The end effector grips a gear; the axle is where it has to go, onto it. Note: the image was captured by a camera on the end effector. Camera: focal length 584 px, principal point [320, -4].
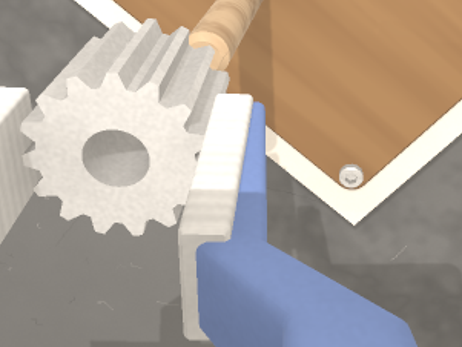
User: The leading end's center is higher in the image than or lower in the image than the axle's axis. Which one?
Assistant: Lower

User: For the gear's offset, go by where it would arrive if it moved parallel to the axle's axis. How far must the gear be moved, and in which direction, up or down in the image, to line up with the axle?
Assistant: 2 mm up

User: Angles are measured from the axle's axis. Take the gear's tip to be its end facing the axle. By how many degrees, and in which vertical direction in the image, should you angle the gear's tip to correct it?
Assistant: 2° down

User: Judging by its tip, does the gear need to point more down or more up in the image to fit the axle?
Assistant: down

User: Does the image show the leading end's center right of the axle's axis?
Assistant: No

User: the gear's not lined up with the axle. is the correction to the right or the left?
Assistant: to the right
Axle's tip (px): [203, 57]
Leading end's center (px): [152, 91]
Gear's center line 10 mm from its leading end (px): [134, 124]
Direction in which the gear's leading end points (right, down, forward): [0.00, -0.34, 0.94]
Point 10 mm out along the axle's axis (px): [186, 82]
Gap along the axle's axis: 9 mm
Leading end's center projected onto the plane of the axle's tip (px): [170, 67]
